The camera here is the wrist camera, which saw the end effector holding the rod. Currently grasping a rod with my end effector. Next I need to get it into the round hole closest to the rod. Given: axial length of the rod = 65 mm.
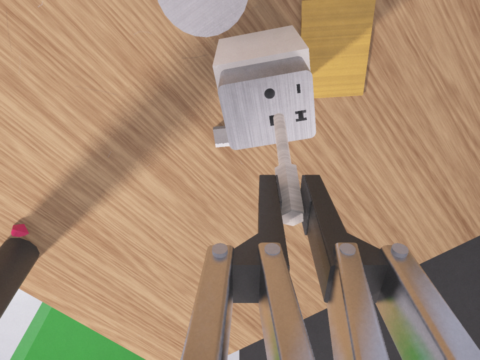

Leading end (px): (278, 117)
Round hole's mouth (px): (269, 93)
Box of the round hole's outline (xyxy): [264, 88, 275, 98]
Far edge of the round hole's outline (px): (270, 98)
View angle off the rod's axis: 37°
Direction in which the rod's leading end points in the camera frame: [0.00, -0.72, 0.69]
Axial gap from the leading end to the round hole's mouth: 31.0 mm
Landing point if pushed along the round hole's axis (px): (273, 96)

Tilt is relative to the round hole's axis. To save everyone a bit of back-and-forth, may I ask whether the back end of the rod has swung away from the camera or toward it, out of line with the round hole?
Away

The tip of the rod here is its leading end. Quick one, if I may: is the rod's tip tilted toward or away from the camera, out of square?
Toward

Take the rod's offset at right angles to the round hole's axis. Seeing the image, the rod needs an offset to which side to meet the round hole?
The left

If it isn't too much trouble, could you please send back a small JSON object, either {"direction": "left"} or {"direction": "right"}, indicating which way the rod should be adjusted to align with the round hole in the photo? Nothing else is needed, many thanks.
{"direction": "left"}

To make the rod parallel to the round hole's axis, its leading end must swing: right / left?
Left

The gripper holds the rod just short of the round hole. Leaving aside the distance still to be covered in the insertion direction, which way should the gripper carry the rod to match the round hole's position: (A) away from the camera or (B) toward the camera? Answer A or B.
B

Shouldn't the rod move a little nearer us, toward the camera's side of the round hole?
Yes
